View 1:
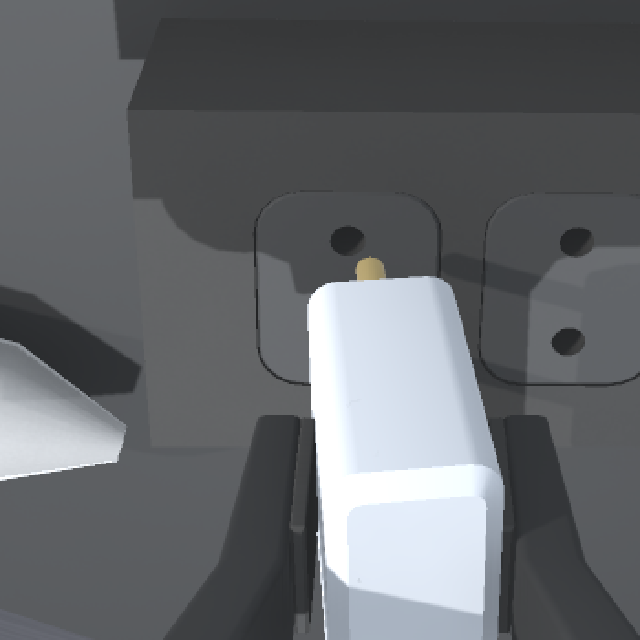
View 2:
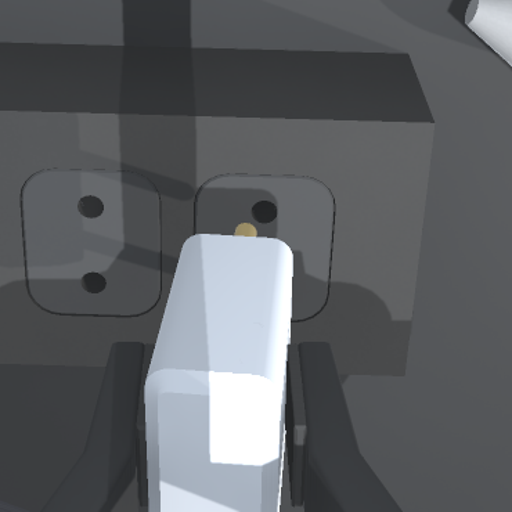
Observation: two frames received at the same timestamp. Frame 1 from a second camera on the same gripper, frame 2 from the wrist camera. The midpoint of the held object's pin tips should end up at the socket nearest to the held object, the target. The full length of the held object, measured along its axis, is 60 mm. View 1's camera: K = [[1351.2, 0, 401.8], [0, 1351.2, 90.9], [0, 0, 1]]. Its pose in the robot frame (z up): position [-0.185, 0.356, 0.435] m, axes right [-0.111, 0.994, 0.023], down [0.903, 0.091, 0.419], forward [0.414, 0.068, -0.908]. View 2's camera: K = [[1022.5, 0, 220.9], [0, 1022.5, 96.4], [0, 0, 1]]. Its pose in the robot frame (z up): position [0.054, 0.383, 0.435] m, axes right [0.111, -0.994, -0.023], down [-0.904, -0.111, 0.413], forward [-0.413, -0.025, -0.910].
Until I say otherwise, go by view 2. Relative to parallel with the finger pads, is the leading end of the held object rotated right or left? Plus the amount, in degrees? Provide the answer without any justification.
right, 6°
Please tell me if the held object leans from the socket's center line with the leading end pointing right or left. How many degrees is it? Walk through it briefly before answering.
Leading end at (245, 270)
50 mm back along its center line: (217, 442)
If it were straight, that would be at (245, 447)
The difference has a component of 27.3 px left
At about 6.21 px/mm, that's 27.3 / 6.21 = 4.4 mm
Its back end leans asin(4.4 / 50) = 5° that way, so its leading end points right
Answer: right, 5°
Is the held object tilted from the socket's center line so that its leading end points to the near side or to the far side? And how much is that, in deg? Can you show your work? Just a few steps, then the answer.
Leading end at (245, 270)
50 mm back along its center line: (217, 442)
If it were straight, that would be at (245, 447)
The difference has a component of 3.5 px to the near side
At about 4.78 px/mm, that's 3.5 / 4.78 = 0.7 mm
Its back end leans asin(0.7 / 50) = 1° that way, so its leading end points to the far side
Answer: far side, 1°
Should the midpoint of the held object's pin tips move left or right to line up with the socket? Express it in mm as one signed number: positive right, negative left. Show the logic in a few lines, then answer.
Leading end at (245, 270), socket at (262, 250)
Gap along the axis ≈ 7.7 mm
Pushed straight in, it lands at (245, 250)
Its miss has a component of 17.0 px left
Scale that way ≈ 4.71 px/mm
Offset = 17.0 / 4.71 = 3.6 mm
Answer: 3.6
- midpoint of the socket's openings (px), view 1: (347, 292)
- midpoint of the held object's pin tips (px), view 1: (370, 319)
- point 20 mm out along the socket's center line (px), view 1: (345, 367)
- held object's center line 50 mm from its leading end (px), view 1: (407, 556)
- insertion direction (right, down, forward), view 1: [-0.02, -0.42, 0.91]
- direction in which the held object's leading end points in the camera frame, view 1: [-0.11, -0.43, 0.90]
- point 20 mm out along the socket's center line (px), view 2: (264, 307)
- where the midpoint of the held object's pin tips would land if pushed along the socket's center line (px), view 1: (370, 292)
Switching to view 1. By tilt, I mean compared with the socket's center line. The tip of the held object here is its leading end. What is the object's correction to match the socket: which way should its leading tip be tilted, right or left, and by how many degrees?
Right, 5 degrees
